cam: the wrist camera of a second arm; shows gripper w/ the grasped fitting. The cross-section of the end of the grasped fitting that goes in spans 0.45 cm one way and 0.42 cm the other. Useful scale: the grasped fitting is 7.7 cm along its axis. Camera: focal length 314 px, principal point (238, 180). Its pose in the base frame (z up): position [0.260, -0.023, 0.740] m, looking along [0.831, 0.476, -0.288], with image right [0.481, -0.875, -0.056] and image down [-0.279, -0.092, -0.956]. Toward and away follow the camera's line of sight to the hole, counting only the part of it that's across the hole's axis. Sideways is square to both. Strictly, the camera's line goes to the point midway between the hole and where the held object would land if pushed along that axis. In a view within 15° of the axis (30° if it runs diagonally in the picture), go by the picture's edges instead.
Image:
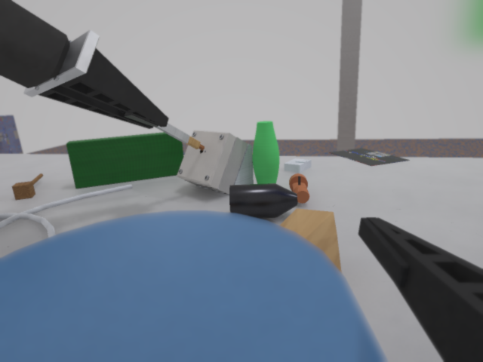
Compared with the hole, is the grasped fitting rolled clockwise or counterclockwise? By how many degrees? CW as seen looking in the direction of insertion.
Hard to tell from this view: somewhere between 15 degrees clockwise and 63 degrees counterclockwise. I'd look again from closer, or from another side.

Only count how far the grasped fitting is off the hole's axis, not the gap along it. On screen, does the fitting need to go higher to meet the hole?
No

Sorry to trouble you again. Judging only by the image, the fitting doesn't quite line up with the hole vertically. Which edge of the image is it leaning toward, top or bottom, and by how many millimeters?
Top, 3 mm

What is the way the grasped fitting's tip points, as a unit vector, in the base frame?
[0.80, -0.24, -0.54]

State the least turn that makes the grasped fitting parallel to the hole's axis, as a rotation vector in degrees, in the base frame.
[0, -1, 0]

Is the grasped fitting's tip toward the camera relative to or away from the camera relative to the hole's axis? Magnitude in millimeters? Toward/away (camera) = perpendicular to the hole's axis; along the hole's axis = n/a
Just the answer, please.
0 mm
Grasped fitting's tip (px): (203, 148)
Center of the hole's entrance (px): (201, 151)
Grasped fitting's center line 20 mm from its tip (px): (187, 139)
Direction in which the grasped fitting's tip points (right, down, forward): [0.62, 0.32, 0.71]
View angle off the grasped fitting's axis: 53 degrees
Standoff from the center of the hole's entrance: 0 mm
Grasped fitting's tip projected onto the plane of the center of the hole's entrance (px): (203, 148)
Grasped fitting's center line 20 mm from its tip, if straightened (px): (187, 139)
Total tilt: 1 degree
